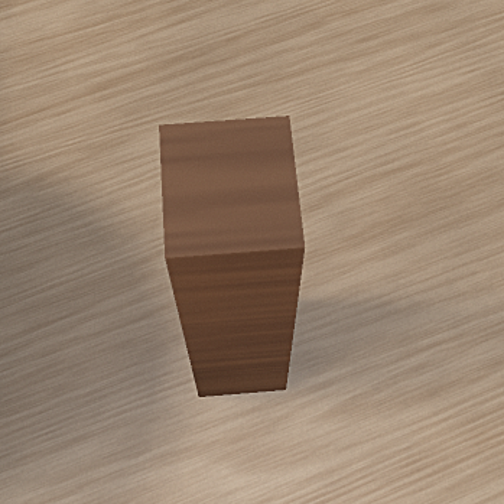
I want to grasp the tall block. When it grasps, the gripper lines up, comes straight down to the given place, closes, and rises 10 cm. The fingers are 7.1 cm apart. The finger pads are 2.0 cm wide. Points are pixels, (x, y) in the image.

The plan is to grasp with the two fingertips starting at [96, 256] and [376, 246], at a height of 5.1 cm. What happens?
It's held firmly, and lifts cleanly.
